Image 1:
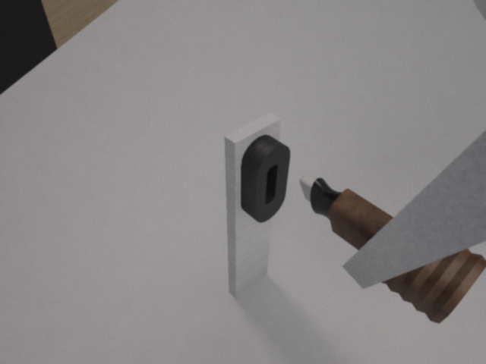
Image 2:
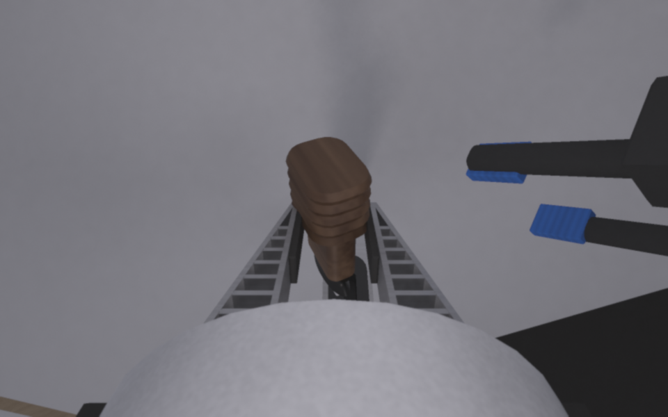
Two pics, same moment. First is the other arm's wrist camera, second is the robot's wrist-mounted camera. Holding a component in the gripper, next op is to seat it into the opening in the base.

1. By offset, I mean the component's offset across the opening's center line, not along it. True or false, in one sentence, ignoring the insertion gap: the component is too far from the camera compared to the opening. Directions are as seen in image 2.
False, it is not too far from the camera.
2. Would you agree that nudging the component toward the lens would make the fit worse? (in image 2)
Yes
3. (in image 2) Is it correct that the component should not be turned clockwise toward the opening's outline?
No
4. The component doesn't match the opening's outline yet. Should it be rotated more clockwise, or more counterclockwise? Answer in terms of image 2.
It should be rotated more clockwise.
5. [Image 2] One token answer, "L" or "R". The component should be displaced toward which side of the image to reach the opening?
R
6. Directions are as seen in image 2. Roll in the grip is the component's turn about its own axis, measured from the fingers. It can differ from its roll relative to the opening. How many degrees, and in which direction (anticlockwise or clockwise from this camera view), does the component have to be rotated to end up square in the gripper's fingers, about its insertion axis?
25°, clockwise
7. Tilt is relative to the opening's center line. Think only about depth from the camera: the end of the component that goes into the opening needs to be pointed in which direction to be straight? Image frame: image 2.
Away from the camera
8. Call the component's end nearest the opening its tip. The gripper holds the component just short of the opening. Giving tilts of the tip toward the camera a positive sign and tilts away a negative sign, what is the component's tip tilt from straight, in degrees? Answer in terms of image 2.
+2°
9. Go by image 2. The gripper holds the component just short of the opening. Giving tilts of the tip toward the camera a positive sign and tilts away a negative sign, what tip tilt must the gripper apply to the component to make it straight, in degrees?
-2°
